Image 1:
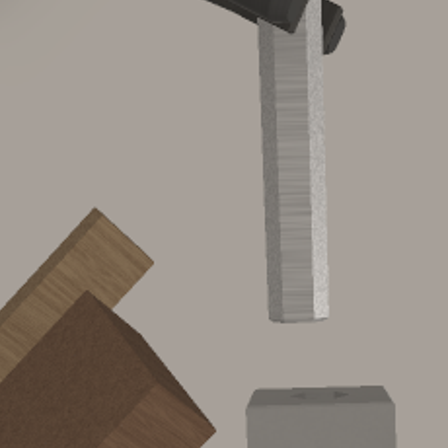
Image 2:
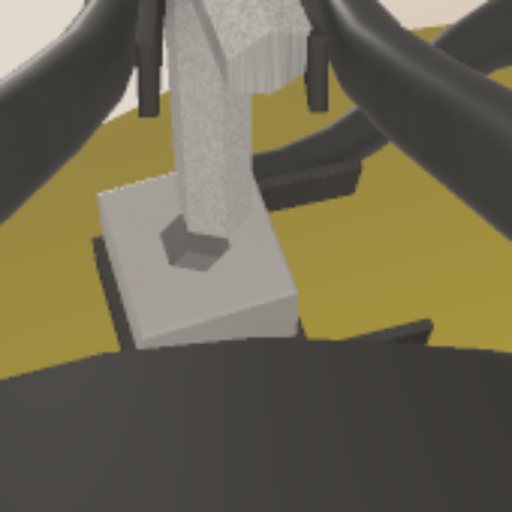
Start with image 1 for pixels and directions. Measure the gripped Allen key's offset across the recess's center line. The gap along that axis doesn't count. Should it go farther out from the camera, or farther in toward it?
Farther out from the camera, 2.0 mm.
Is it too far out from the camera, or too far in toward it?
Too far in toward the camera, 2.0 mm.
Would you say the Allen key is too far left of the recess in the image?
Yes
